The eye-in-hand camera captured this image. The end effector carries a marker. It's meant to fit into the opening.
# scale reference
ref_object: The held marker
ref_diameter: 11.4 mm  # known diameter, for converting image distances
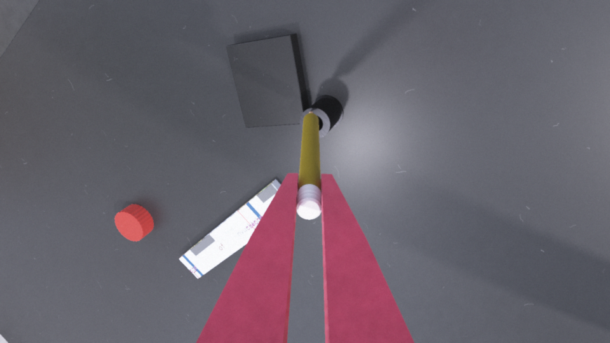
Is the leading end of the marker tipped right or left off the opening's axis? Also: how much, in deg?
left, 18.9°
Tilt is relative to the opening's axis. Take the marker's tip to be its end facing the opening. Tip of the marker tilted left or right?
Left
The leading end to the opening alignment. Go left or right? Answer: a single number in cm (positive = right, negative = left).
0.28
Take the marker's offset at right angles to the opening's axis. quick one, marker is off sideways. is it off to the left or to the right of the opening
to the left
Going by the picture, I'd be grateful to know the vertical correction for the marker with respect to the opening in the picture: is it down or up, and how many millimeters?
Down, 10.2 mm
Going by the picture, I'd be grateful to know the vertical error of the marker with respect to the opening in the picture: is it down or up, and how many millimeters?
Up, 10.2 mm
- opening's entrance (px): [314, 123]
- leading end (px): [311, 111]
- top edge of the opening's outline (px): [314, 115]
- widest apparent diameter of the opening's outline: 17 px
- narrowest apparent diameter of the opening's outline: 15 px
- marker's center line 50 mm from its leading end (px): [310, 133]
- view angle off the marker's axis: 17.3°
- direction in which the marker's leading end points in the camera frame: [0.02, -0.44, 0.90]
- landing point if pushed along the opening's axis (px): [311, 110]
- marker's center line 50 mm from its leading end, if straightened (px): [287, 131]
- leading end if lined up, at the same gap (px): [314, 123]
